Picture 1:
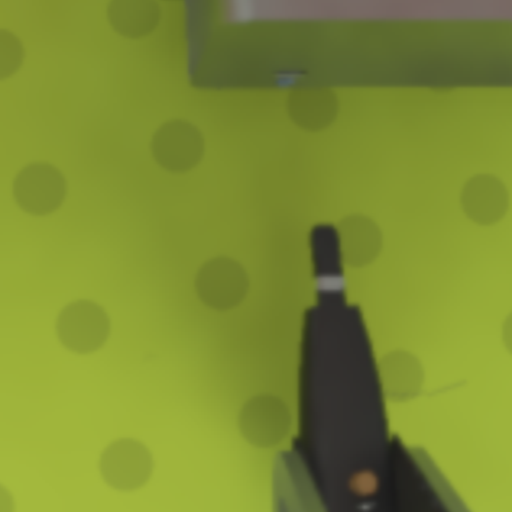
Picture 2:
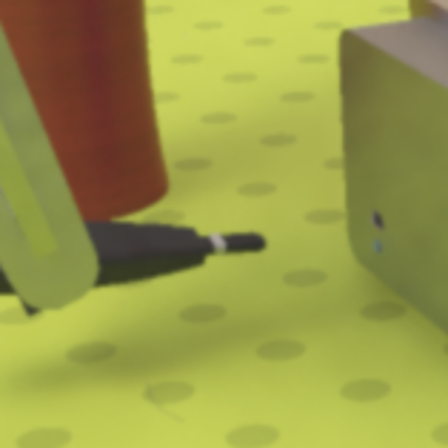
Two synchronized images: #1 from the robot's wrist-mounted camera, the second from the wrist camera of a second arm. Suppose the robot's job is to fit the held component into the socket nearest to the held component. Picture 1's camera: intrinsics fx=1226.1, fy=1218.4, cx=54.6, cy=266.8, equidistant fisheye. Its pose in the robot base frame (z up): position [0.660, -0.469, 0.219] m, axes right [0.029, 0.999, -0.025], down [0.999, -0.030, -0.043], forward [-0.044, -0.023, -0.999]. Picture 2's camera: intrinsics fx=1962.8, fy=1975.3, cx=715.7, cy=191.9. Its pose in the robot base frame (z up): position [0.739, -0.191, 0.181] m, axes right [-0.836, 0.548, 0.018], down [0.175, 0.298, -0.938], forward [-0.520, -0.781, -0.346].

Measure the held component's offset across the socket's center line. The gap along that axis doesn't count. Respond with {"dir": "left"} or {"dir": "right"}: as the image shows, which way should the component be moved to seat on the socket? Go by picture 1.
{"dir": "left"}
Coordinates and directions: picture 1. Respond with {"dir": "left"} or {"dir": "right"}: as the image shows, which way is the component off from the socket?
{"dir": "right"}
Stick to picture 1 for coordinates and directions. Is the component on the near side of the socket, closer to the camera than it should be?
Yes
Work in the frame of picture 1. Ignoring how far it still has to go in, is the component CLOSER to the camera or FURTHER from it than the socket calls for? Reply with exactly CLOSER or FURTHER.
CLOSER
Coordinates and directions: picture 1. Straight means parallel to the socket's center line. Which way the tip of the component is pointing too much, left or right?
It points too much to the left.
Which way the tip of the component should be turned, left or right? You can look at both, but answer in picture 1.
It should be turned to the right.
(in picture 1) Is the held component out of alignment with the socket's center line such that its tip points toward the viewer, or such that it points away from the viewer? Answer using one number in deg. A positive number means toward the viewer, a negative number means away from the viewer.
-7
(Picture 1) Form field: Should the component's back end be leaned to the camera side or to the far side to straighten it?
The back end should be leaned 7° to the far side.
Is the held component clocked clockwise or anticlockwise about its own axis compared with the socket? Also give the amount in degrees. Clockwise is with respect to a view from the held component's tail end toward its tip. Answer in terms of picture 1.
Can't tell exactly from this view: probably between 35 degrees clockwise and 6 degrees clockwise. I'd look again from closer, or from another side.
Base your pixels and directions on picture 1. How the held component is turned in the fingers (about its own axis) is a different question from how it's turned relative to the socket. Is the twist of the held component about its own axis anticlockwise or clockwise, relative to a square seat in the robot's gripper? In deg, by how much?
Unclear from this view: probably between 28 degrees clockwise and 0 degrees. I'd look again from closer, or from another side.
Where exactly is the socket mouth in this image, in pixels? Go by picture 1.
[290, 73]
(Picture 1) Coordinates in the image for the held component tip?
[323, 225]
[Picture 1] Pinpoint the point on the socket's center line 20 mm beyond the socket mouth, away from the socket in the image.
[298, 239]
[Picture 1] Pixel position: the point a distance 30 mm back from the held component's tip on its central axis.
[348, 481]
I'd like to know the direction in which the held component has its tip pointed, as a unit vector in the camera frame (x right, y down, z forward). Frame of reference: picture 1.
[-0.07, -0.98, 0.18]
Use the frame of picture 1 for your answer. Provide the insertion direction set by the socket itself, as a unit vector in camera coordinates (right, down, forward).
[-0.03, -1.00, 0.04]
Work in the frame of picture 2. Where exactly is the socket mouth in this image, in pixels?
[377, 220]
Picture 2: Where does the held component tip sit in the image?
[263, 241]
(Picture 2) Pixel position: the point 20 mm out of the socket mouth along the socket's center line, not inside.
[247, 245]
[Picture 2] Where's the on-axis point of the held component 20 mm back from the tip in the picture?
[124, 251]
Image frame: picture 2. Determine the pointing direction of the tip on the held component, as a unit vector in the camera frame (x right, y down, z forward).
[0.80, -0.06, 0.60]
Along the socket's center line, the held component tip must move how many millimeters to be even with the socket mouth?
18.5 mm
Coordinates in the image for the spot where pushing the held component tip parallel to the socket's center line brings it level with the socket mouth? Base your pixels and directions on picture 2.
[384, 217]
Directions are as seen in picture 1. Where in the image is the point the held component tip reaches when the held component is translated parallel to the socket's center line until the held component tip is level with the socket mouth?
[314, 71]
